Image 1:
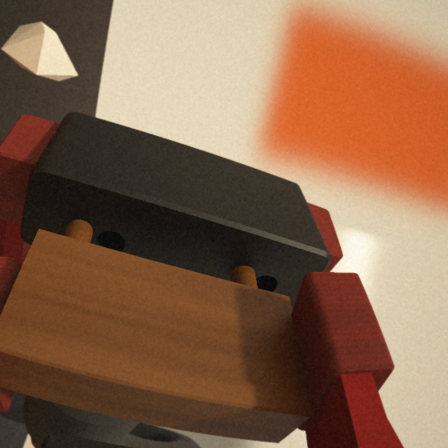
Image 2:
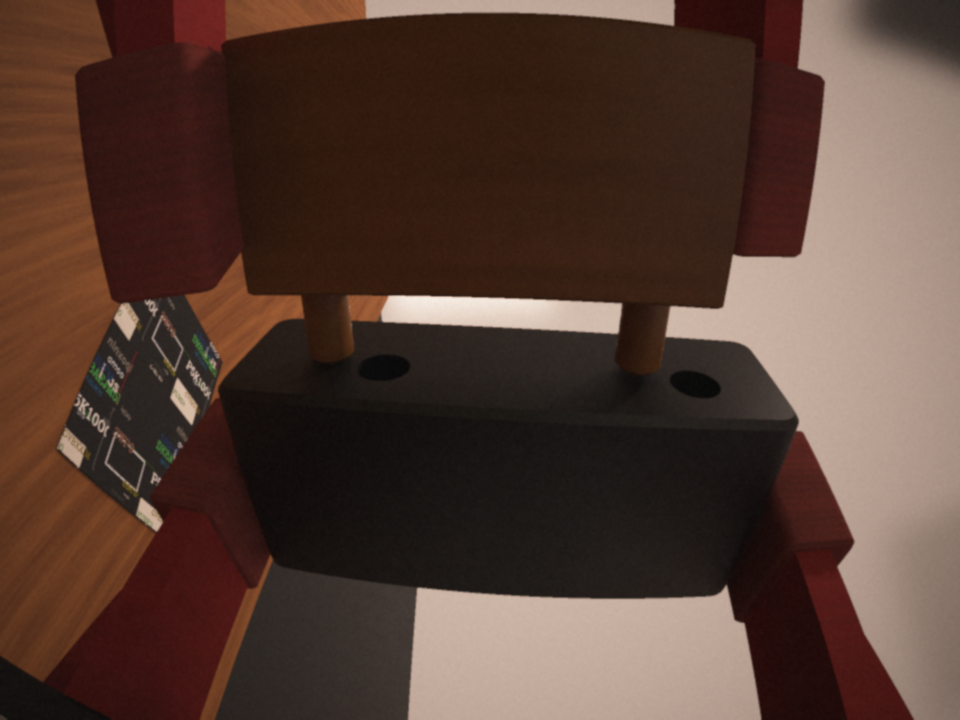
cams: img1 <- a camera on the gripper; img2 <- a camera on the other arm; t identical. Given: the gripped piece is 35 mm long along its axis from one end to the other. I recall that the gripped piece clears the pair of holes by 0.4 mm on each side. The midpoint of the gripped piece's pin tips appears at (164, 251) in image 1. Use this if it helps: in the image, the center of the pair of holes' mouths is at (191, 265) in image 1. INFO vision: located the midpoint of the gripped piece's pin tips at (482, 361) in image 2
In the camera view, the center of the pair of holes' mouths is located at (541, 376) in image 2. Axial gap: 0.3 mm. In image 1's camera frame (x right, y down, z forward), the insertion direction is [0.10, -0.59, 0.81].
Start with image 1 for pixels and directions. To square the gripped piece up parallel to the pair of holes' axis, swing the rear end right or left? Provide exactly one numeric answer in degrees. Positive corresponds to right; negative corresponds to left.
+1
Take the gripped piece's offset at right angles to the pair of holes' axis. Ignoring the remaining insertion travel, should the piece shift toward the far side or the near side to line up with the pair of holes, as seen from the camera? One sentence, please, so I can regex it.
It should shift toward the far side.
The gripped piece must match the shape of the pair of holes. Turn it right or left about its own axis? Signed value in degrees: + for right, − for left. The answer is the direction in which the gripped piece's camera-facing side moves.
+1
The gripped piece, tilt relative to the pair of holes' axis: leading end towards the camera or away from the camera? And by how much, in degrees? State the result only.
0°
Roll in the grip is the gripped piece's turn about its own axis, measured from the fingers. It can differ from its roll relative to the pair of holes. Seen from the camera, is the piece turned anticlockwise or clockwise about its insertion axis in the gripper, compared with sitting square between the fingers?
Clockwise
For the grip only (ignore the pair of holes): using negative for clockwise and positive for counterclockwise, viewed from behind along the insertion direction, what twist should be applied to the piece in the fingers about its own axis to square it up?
16°
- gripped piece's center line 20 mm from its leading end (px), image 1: (159, 330)
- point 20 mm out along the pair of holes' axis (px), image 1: (192, 344)
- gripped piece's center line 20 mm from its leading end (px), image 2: (483, 173)
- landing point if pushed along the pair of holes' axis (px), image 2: (482, 364)
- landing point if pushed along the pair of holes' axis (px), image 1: (164, 250)
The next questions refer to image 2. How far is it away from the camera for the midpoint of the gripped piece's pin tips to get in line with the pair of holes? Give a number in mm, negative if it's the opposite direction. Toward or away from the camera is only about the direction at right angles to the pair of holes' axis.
-2
